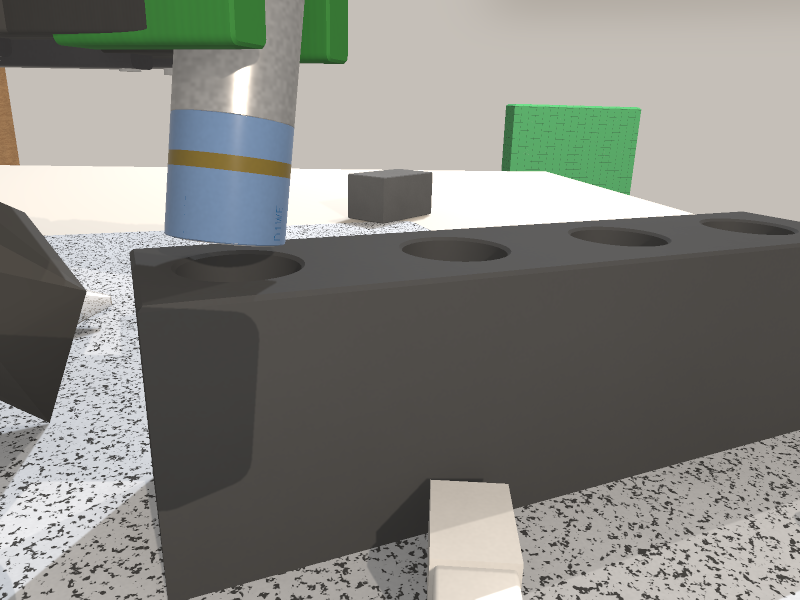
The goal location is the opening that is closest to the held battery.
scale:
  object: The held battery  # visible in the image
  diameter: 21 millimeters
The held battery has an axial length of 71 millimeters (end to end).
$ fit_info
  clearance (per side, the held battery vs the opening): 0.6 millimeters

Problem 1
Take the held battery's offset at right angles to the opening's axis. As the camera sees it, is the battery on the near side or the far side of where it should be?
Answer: the far side
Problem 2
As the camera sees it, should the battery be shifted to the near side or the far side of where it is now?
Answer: the near side
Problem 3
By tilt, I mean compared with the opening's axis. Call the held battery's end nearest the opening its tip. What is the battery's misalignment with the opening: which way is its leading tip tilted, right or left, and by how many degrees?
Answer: Left, 7 degrees
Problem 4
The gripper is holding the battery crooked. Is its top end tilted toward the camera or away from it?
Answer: away
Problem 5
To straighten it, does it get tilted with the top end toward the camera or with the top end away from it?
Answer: Top toward
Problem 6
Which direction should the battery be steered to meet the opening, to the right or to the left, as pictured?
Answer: It should be steered to the right.
